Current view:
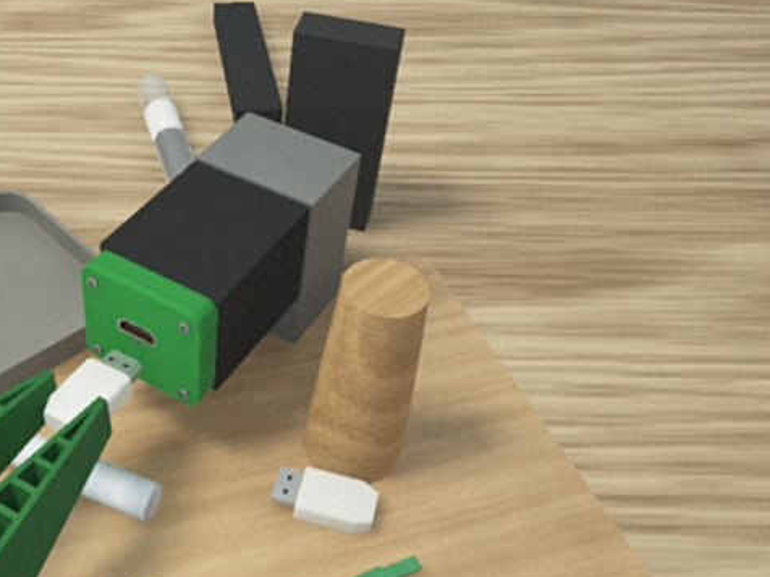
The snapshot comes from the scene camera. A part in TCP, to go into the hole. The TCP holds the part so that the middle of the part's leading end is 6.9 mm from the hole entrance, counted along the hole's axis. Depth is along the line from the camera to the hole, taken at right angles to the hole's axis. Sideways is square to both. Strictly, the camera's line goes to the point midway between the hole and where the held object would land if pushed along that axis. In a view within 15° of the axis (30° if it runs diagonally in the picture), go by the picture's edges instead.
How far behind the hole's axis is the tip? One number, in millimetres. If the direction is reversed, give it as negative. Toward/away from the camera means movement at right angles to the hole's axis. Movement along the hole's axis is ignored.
6

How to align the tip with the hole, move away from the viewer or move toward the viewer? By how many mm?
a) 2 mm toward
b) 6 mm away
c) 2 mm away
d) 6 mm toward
d

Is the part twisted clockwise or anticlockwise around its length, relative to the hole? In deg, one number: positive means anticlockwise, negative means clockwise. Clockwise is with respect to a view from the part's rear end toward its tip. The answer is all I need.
4

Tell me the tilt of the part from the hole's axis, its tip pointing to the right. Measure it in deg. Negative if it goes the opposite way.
0
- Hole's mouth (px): (136, 331)
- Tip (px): (126, 359)
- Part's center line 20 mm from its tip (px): (90, 396)
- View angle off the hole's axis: 56 degrees
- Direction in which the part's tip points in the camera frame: [0.56, -0.59, 0.58]
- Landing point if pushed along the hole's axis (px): (138, 347)
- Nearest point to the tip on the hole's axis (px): (124, 343)
